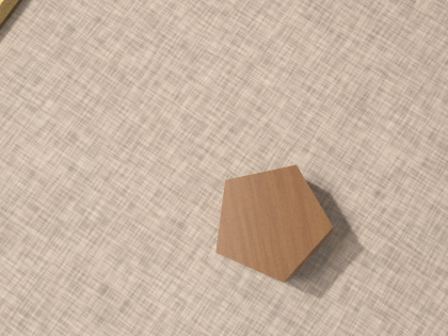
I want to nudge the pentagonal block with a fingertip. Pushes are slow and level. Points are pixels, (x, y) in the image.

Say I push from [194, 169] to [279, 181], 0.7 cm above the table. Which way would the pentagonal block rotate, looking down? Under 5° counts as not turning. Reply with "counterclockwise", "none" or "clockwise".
clockwise
